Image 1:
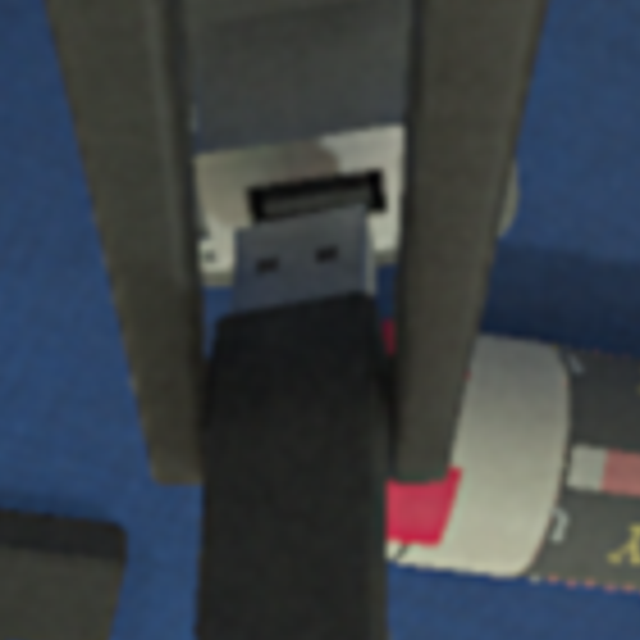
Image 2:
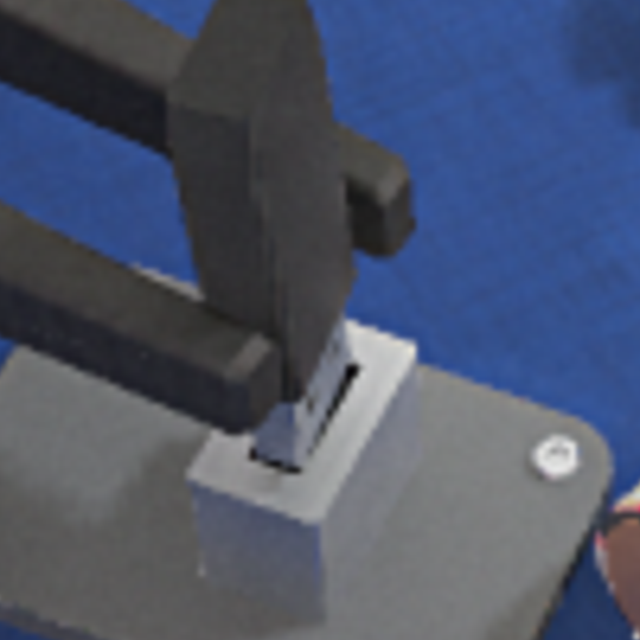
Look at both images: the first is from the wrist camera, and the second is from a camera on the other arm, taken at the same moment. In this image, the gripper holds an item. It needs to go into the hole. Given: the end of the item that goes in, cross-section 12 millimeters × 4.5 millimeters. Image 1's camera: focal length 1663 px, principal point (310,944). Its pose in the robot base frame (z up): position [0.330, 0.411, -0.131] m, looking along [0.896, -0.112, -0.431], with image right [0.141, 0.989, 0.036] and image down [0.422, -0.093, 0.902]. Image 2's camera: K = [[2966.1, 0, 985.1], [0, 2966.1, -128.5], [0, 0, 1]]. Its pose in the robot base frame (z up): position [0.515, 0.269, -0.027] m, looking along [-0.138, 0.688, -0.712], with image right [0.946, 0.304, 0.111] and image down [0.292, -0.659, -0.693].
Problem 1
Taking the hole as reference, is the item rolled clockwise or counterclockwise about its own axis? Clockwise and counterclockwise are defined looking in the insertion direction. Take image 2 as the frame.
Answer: Counterclockwise
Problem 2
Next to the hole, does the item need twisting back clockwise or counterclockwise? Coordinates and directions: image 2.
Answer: clockwise
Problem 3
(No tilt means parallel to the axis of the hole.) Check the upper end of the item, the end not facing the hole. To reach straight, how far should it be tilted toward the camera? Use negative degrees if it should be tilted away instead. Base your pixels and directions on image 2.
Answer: -2°
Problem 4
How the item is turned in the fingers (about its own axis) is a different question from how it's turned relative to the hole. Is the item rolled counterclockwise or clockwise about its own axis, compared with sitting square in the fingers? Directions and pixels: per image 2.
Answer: Counterclockwise
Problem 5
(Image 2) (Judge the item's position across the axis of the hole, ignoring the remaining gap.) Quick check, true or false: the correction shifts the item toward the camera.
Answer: False
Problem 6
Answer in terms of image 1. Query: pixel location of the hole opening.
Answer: (316,200)
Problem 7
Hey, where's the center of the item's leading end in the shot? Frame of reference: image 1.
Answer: (304,235)
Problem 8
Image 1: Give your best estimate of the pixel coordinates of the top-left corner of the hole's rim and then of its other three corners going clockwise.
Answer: (242,186), (384,166), (389,213), (252,233)
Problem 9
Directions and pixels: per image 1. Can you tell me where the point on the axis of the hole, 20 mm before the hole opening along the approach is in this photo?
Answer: (325,366)
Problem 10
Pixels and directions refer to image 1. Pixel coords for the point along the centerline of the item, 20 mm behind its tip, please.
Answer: (299,401)
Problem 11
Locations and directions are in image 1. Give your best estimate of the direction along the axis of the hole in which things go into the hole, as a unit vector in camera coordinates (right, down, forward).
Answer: [-0.04, -0.90, 0.43]
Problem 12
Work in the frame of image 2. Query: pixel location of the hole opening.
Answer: (305,410)
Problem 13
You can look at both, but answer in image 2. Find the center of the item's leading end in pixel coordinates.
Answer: (304,405)
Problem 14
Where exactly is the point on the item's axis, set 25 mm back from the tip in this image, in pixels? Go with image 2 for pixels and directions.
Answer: (274,243)
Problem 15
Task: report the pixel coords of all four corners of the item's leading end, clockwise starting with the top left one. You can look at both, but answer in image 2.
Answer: (304,343), (352,354), (303,468), (254,457)
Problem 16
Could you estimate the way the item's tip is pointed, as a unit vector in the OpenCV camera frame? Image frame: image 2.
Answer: [-0.07, 0.66, 0.74]
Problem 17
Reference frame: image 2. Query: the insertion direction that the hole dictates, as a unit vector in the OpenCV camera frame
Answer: [-0.11, 0.69, 0.71]
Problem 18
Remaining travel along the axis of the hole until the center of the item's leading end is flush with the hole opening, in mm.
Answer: 3 mm
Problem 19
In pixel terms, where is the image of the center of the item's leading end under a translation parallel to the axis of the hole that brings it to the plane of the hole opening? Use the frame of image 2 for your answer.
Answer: (306,425)
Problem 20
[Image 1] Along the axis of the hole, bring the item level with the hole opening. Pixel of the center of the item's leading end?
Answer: (303,209)
